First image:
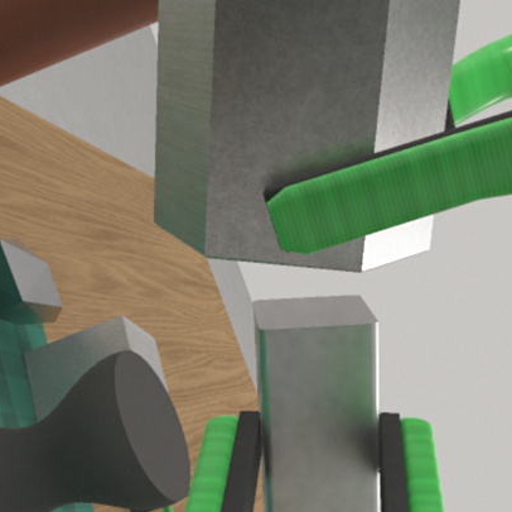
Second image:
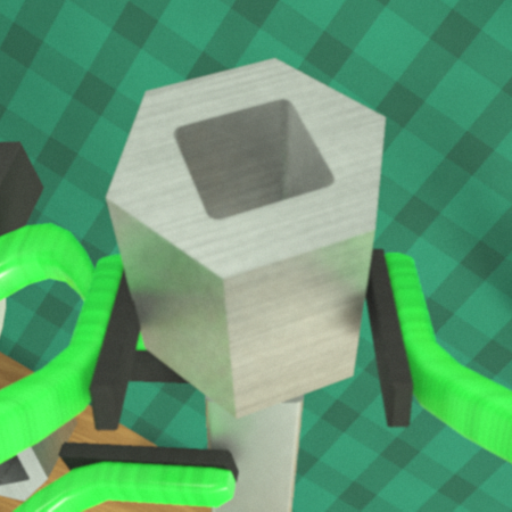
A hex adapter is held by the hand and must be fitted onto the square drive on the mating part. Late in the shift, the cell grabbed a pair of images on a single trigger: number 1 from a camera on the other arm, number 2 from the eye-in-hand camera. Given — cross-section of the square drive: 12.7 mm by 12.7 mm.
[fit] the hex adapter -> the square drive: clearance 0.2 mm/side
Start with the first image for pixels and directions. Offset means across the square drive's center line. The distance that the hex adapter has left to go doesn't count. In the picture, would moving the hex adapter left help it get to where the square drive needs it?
No
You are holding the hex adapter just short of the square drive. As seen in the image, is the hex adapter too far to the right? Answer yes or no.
No
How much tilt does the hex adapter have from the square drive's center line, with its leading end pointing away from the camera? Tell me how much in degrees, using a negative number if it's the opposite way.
1
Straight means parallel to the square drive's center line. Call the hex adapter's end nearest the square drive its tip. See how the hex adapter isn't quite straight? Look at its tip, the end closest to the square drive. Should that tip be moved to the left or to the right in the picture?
Right
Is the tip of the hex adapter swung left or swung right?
It's swung left.
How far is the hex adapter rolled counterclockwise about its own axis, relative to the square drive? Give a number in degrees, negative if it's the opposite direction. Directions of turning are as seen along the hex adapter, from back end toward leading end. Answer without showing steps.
21
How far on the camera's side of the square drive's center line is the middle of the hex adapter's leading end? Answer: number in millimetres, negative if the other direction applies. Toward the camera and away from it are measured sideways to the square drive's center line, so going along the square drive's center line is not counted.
0.0
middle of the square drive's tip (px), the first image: x=312, y=311
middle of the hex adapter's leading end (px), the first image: x=292, y=238
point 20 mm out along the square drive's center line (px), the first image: x=307, y=125
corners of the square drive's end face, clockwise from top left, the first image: x=252, y=300, x=359, y=294, x=379, y=323, x=259, y=330
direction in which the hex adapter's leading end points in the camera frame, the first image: [-0.10, 0.94, 0.33]
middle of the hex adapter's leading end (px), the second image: x=257, y=310
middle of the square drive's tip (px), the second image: x=255, y=360
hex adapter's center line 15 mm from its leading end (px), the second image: x=255, y=241
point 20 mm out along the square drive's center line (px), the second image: x=258, y=261
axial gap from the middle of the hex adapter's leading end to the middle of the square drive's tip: 8.2 mm
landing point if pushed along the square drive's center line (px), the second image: x=256, y=347
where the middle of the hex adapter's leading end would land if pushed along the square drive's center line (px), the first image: x=294, y=311
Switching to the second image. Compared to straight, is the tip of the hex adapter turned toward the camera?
No
